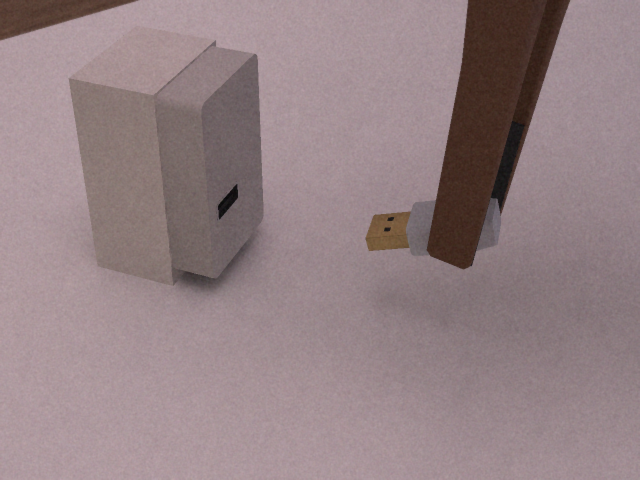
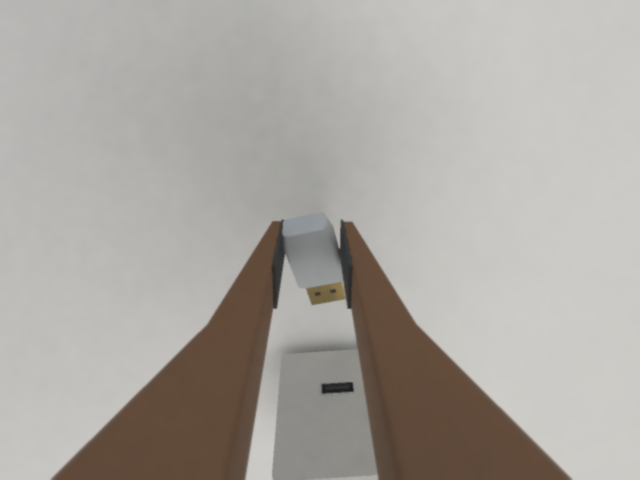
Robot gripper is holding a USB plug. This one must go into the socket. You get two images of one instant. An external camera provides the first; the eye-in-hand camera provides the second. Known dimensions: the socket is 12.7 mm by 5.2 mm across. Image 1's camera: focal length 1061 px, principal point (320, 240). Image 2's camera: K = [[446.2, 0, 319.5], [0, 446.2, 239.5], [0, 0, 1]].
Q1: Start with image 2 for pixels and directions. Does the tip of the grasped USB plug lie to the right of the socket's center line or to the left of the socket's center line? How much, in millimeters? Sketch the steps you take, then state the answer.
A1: Leading end at (328, 297), socket at (337, 387)
Gap along the axis ≈ 43.6 mm
Pushed straight in, it lands at (334, 387)
Its miss has a component of 2.4 px to the left
Scale that way ≈ 2.54 px/mm
Offset = 2.4 / 2.54 = 0.9 mm
Answer: left, 0.9 mm

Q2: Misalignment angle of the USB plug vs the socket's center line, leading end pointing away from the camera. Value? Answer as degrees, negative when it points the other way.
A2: 15

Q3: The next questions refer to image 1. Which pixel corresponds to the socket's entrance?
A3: (228, 201)

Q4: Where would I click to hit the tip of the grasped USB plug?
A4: (370, 232)

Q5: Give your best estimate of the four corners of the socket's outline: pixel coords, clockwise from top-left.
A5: (237, 182), (238, 197), (218, 220), (217, 205)

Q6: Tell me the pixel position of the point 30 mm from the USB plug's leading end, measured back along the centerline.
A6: (478, 223)

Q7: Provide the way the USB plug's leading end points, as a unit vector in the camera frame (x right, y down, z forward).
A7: [-0.94, 0.08, 0.33]

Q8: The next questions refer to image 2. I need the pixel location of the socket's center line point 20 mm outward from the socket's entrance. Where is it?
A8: (334, 349)

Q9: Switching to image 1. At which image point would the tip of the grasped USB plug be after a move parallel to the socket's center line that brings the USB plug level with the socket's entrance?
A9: (229, 200)

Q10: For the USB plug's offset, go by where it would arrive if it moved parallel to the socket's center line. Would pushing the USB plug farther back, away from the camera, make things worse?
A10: Yes
